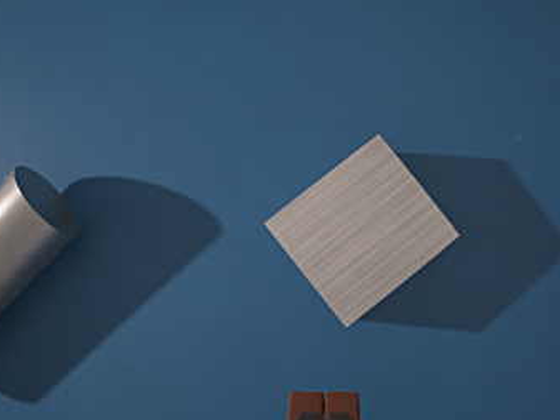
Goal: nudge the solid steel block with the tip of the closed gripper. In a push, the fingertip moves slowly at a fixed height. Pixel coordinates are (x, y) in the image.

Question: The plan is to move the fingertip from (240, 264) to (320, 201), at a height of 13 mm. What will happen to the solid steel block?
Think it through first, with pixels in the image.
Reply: In the image, it goes mostly right.
The center of mass is at (360, 231).
The push's line passes above the center of mass.
Pushing right, above the center of mass, turns it clockwise.
Answer: It slides, and turns clockwise by about 30° (seen from above).
